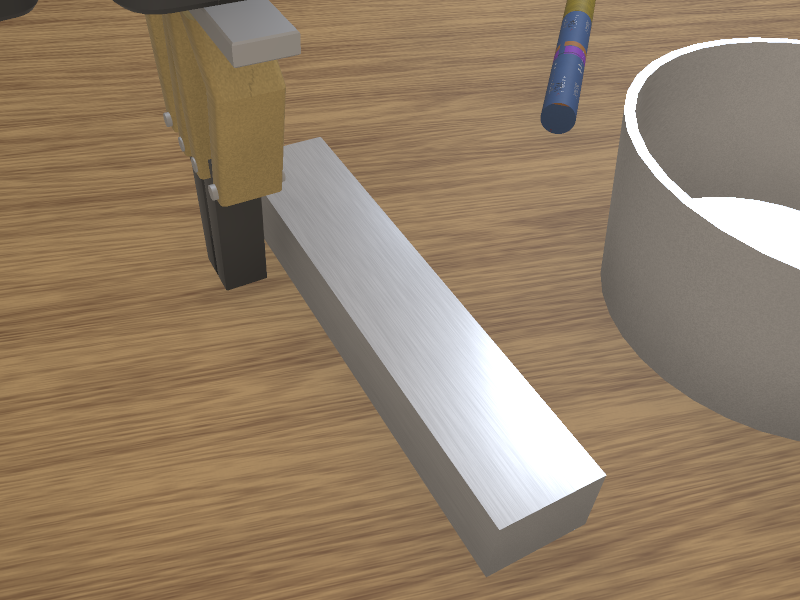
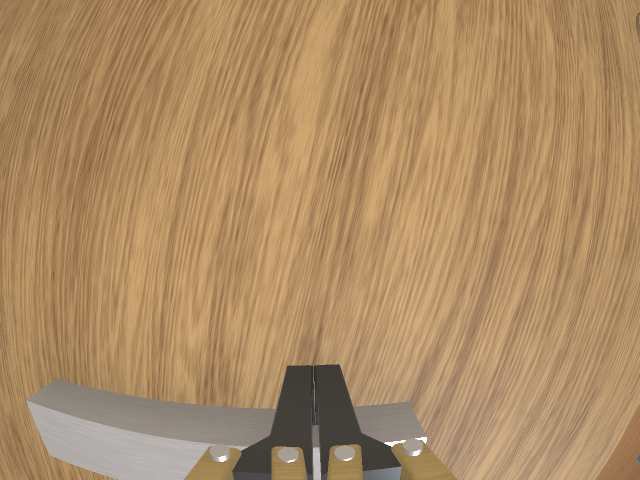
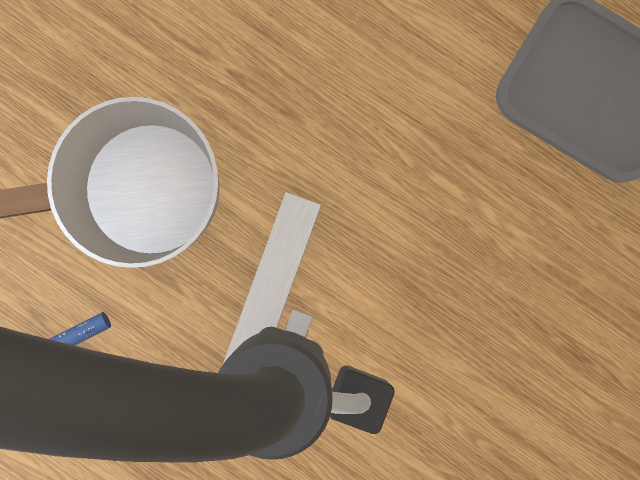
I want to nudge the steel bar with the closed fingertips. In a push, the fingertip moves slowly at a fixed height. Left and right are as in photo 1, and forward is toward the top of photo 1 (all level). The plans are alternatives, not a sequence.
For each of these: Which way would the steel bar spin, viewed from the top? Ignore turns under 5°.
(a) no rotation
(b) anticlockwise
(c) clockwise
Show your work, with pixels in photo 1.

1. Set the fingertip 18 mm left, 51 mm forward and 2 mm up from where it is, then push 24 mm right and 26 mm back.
Center of mass: (387, 314)
Path: (210, 173) to (263, 217)
The line of the push goes through the center of mass.
That leaves almost no lever to turn it.
Answer: a

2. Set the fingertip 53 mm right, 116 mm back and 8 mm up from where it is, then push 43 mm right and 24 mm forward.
Center of mass: (387, 314)
Path: (385, 579) to (550, 495)
Looking along the push, its line passes 80 mm right of the center of mass.
Pushing on the right turns it counterclockwise.
Answer: b
